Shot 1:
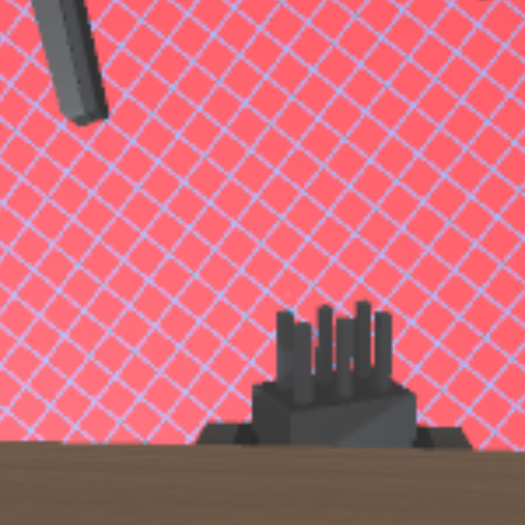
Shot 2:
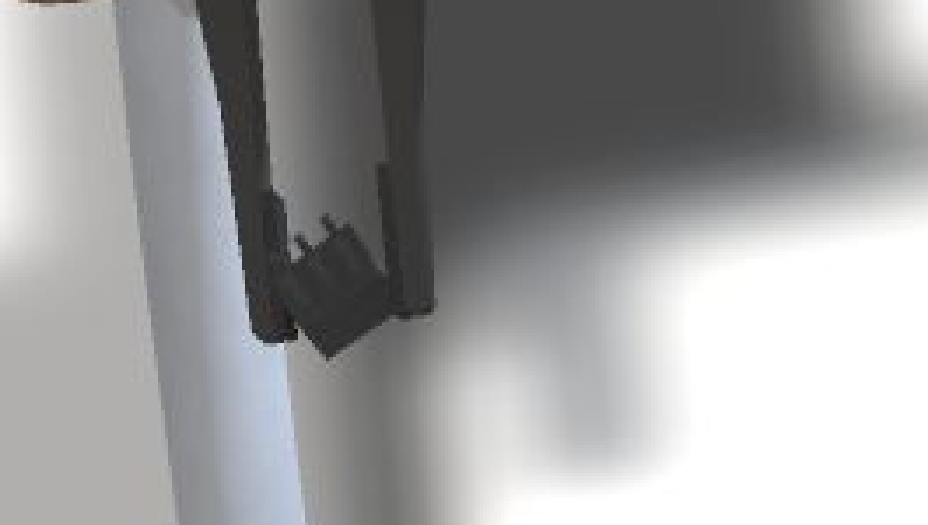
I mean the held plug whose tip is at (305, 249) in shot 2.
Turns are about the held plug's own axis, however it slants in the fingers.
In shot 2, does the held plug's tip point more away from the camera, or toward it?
Toward
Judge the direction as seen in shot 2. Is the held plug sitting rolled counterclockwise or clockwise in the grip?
Counterclockwise
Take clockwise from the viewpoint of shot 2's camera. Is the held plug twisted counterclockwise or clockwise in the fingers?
Counterclockwise
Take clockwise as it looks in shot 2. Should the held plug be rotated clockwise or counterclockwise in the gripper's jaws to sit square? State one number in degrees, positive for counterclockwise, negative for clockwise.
-26.5
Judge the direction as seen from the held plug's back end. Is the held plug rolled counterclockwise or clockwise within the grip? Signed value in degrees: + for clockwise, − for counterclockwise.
26.5
